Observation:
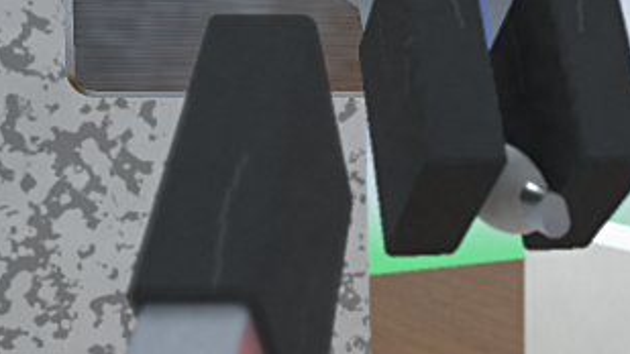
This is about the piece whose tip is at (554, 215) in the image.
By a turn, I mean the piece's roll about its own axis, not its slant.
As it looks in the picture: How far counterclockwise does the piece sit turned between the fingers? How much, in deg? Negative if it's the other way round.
17
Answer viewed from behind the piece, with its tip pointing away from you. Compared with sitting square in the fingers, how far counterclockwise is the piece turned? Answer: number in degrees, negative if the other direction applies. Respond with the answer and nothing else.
-17
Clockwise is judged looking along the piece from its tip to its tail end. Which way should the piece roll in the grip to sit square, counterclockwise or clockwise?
clockwise
